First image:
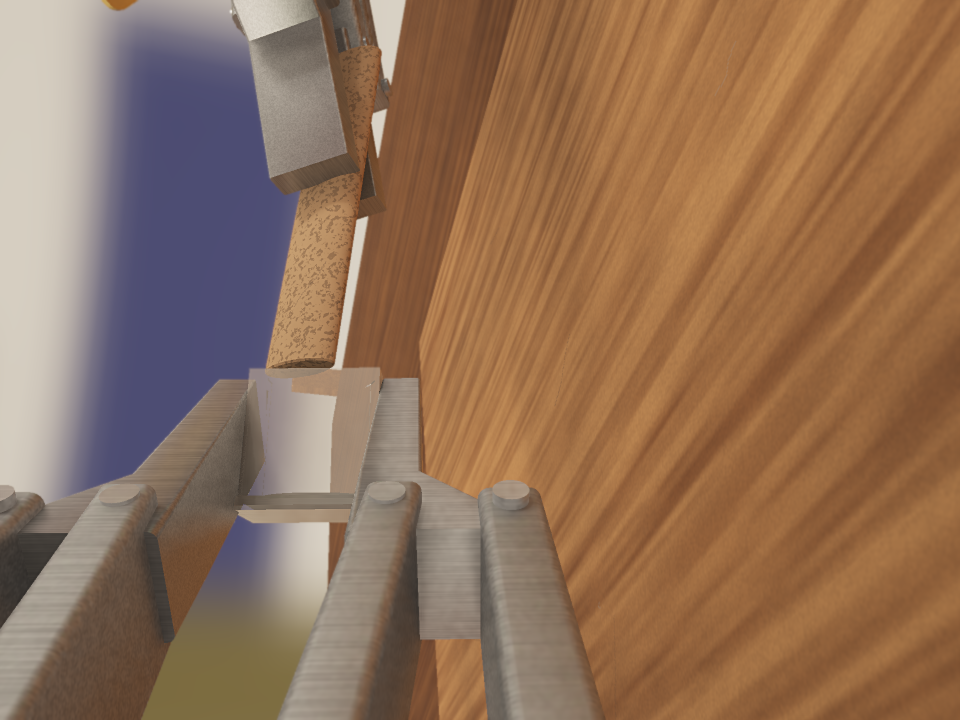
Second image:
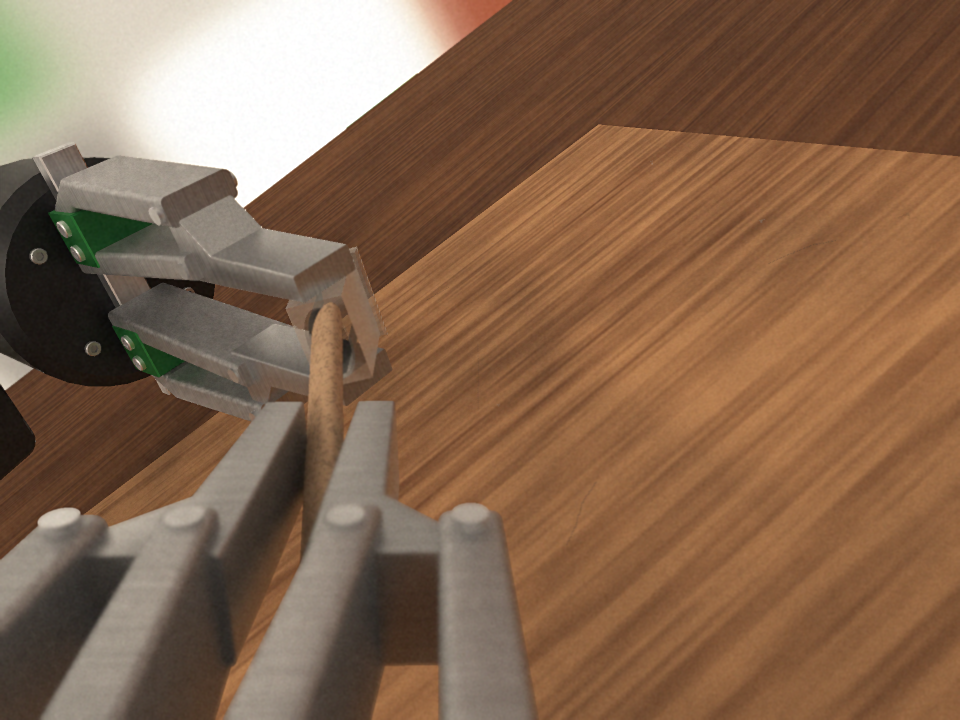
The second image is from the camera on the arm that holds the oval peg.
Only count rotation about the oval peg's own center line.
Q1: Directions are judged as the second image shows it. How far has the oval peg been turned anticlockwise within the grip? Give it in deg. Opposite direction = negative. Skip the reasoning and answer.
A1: -15
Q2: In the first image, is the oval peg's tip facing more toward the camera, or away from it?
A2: toward
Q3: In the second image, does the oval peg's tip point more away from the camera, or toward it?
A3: away
